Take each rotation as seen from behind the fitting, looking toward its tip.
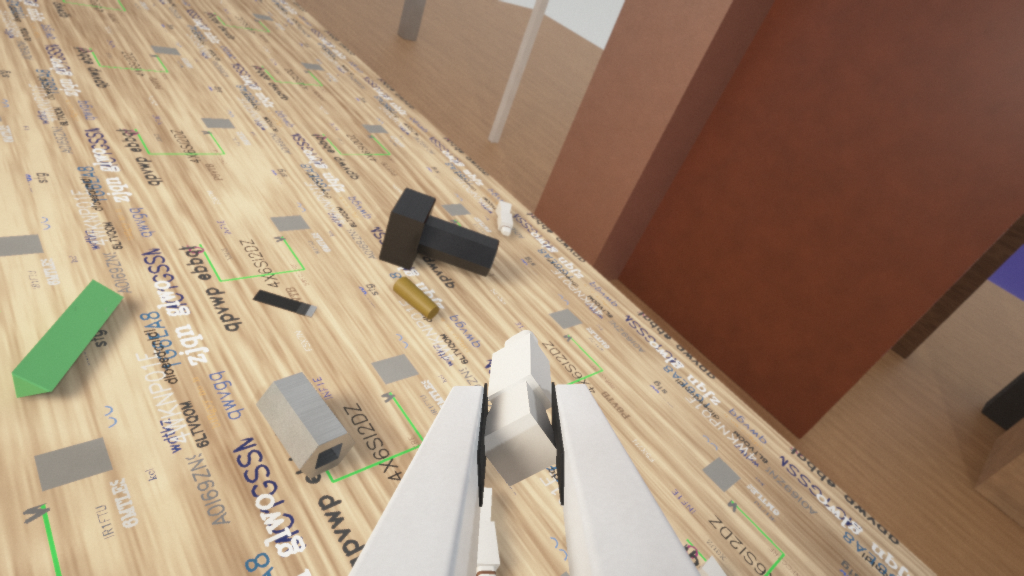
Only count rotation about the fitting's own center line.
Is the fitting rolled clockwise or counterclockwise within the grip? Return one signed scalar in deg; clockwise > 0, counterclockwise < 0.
-31
